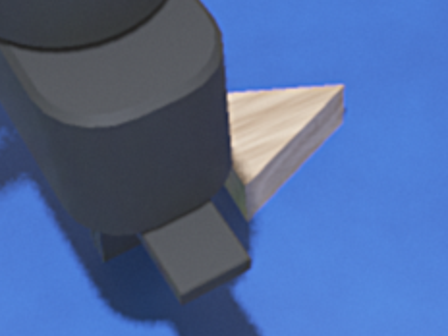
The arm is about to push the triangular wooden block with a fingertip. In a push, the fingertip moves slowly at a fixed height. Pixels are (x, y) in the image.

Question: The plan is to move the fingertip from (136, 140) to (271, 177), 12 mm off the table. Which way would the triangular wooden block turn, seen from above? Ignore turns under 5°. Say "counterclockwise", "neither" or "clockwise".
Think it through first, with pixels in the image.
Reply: In the image, it goes mostly right.
The center of mass is at (260, 140).
The push's line passes below the center of mass.
Pushing right, below the center of mass, turns it counterclockwise.
Answer: counterclockwise
